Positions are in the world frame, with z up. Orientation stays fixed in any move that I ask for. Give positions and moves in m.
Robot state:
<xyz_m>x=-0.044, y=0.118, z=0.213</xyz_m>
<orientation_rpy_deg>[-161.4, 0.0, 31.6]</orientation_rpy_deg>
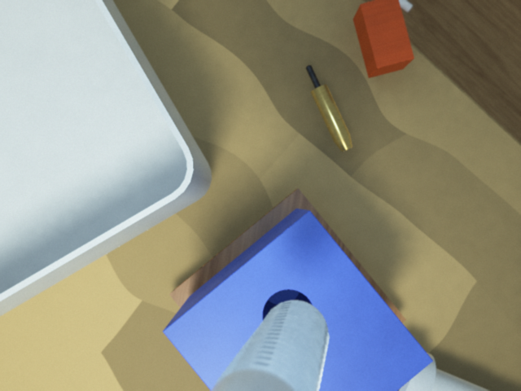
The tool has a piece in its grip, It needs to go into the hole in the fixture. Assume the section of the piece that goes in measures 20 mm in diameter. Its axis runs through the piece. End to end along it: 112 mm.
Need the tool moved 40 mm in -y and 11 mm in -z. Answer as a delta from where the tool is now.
x=0.000, y=-0.040, z=-0.011
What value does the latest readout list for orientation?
[-161.4, 0.0, 31.6]
